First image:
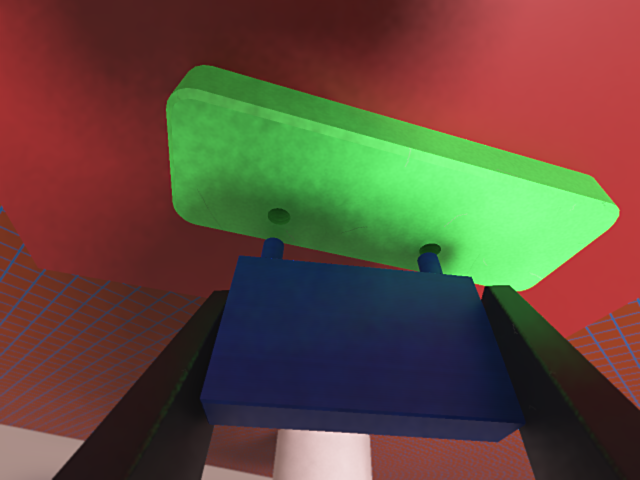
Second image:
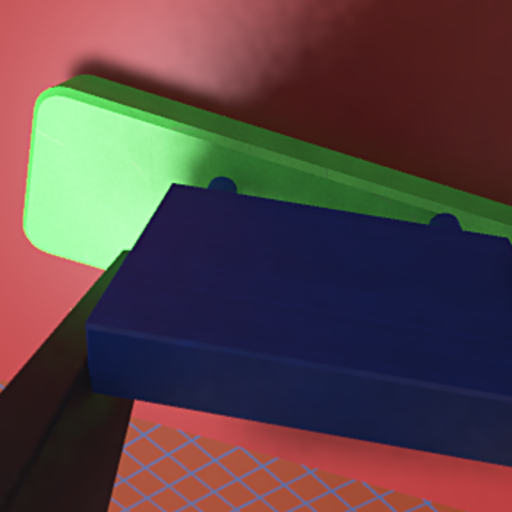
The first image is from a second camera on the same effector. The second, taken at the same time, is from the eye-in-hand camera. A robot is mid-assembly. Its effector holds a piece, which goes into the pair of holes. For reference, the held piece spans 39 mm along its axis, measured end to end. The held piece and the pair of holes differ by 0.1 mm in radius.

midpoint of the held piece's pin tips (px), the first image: x=351, y=250
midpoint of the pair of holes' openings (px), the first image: x=357, y=234
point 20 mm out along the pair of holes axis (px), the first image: x=360, y=307
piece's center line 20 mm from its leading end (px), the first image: x=356, y=320
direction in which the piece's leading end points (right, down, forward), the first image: [0.02, -0.69, 0.73]
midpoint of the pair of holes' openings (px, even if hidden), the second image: x=324, y=224
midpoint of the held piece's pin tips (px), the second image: x=332, y=205
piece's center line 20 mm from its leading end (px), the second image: x=331, y=280
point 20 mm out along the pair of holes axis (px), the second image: x=325, y=293
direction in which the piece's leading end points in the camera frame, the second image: [0.10, -0.46, 0.88]
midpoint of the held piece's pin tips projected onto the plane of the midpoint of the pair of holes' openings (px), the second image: x=332, y=202
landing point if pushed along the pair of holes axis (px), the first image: x=351, y=246
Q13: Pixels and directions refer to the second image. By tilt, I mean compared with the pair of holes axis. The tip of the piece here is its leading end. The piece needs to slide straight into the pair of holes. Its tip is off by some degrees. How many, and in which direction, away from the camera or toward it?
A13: 4 degrees, toward the camera.
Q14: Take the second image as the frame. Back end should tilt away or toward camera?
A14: toward
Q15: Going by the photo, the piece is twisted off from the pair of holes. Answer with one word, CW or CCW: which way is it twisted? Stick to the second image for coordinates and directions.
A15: CCW
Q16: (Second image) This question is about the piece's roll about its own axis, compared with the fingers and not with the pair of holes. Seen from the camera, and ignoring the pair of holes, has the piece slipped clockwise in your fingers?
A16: Yes
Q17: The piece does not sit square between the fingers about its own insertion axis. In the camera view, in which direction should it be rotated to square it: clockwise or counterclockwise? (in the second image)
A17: Counterclockwise
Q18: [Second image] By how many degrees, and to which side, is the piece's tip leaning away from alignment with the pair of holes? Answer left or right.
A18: 2 degrees, right
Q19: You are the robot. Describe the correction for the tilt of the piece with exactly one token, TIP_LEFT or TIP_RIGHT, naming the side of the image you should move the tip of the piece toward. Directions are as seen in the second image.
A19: TIP_LEFT
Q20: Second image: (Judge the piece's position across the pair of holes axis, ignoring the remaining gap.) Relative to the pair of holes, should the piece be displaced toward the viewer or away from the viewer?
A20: Away from the viewer
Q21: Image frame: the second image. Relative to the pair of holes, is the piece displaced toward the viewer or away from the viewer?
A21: Toward the viewer
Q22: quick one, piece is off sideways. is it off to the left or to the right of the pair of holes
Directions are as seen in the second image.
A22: to the right
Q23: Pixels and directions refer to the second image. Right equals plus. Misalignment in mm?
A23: 2 mm
